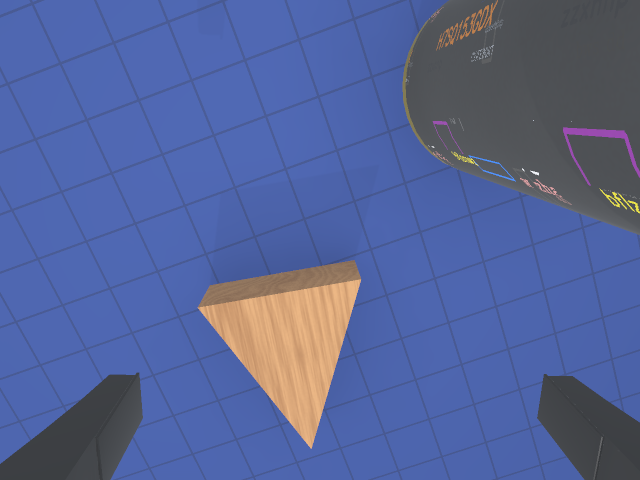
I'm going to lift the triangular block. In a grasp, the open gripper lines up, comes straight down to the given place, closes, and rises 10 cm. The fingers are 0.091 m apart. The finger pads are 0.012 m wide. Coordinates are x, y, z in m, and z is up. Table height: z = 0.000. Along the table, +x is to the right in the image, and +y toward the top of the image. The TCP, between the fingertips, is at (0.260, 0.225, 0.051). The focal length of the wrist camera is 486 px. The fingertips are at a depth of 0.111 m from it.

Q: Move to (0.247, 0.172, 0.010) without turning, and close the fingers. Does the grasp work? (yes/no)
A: no

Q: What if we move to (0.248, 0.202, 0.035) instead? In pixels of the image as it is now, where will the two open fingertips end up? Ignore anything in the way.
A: (122, 437) and (458, 436)

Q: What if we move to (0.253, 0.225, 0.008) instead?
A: (162, 318) and (454, 320)

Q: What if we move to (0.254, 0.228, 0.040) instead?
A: (129, 357) and (496, 358)

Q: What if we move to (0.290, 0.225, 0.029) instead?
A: (279, 347) and (608, 349)

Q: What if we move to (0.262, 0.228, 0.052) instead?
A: (145, 383) and (550, 384)

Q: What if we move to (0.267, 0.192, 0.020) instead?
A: (204, 433) and (500, 433)
